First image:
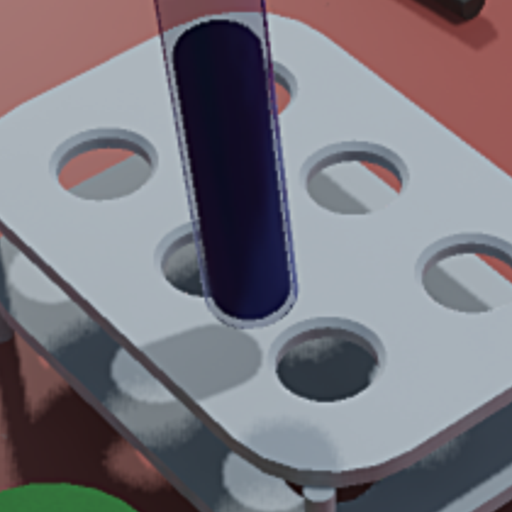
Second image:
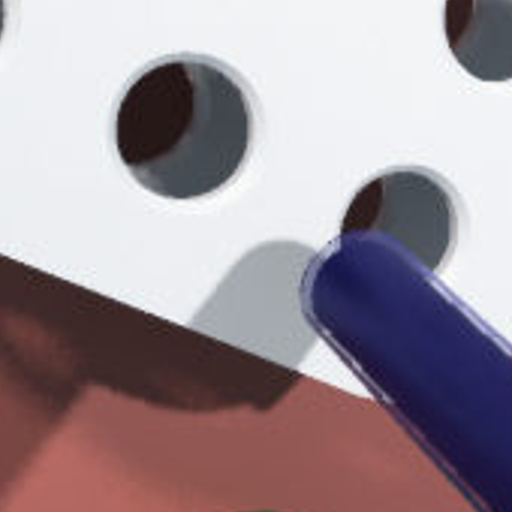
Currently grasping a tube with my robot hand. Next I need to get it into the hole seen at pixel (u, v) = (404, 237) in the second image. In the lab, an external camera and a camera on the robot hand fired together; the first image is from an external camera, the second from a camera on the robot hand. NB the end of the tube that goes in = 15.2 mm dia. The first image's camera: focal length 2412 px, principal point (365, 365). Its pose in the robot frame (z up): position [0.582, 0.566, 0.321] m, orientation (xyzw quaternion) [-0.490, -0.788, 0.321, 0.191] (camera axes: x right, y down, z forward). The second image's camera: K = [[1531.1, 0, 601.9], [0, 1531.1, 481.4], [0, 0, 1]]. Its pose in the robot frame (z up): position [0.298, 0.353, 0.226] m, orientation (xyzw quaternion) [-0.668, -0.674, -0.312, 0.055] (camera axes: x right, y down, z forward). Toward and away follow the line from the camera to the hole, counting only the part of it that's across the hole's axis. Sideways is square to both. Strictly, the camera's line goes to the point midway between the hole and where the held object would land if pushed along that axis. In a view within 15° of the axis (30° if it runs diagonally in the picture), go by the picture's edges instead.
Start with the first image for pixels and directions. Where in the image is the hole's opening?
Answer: (326, 358)
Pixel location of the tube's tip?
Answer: (251, 294)
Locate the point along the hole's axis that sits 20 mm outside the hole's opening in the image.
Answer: (323, 270)
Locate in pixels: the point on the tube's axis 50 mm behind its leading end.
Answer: (221, 84)
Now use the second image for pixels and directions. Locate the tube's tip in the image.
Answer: (355, 284)
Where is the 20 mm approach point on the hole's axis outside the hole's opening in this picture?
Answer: (467, 272)
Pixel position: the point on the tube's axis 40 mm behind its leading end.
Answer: (500, 430)
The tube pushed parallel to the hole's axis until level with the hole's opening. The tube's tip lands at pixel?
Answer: (320, 261)
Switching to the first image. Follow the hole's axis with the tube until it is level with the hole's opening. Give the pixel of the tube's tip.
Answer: (255, 349)
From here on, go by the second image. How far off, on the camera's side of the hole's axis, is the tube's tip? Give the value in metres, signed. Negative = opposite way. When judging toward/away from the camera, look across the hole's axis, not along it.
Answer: 0.0084
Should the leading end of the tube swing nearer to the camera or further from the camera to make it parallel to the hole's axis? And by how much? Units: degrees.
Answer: Further, 6°
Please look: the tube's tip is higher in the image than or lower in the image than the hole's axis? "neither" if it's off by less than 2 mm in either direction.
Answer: Lower
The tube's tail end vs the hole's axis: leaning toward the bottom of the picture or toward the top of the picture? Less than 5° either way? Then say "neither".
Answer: Down
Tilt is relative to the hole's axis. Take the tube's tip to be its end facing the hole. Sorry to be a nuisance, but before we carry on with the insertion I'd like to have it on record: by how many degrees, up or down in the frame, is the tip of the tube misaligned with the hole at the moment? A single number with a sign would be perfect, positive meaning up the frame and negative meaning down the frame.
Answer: +6°
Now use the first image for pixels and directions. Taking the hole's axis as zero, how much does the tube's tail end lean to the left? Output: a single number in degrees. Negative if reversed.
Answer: 3
